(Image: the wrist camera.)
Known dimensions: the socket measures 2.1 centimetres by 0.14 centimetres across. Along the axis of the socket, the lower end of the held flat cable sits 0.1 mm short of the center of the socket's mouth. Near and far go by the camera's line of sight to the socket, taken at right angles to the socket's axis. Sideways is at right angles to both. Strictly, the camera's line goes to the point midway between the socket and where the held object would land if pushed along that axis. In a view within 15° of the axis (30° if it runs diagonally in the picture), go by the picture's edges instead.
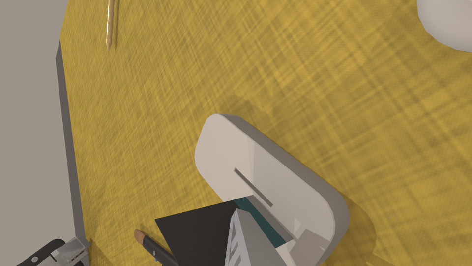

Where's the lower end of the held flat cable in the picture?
(271, 215)
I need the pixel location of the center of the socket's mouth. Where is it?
(251, 186)
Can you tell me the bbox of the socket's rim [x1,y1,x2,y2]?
[233, 167, 272, 207]
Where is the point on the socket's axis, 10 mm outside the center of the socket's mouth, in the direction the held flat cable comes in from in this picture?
(231, 190)
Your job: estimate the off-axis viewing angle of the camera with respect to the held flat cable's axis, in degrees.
41°
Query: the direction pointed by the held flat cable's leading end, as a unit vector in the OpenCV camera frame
[0.71, 0.01, 0.70]
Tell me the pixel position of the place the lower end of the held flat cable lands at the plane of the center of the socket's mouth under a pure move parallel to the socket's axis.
(271, 215)
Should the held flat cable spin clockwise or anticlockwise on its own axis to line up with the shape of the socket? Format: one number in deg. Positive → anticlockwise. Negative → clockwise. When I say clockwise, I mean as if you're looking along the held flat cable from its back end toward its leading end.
2
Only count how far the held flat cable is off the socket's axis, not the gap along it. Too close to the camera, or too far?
Too close.
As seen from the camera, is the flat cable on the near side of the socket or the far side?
near
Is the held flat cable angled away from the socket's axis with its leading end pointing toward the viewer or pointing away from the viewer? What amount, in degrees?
0°
